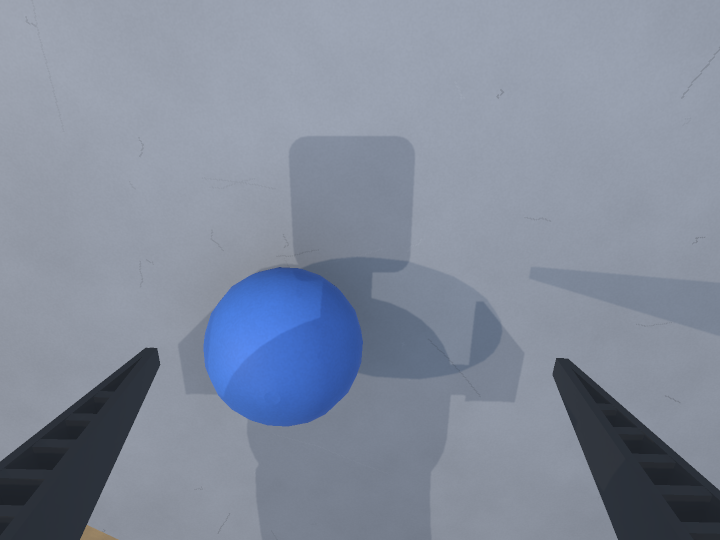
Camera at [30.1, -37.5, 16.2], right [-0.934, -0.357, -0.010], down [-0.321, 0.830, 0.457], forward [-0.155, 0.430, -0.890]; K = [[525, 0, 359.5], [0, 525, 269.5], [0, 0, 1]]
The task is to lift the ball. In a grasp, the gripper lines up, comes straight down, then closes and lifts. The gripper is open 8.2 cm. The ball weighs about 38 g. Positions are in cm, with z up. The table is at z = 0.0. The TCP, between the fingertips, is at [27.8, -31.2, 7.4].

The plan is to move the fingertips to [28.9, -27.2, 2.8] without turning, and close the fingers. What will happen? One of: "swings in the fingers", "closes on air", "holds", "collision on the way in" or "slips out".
holds
